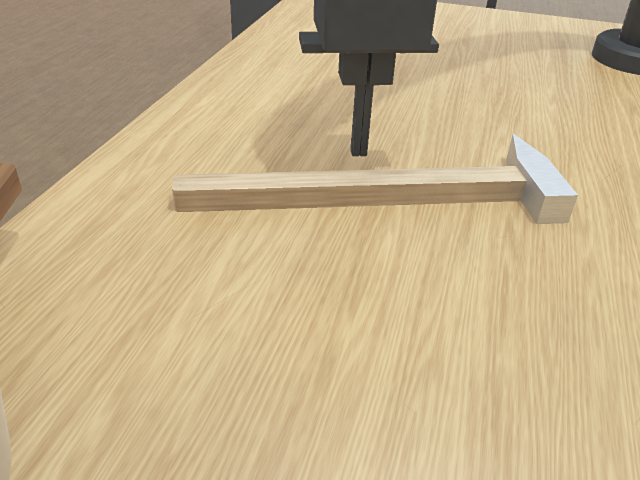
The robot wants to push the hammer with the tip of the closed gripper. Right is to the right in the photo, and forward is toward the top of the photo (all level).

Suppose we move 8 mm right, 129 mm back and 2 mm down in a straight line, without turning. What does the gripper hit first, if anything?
The hammer
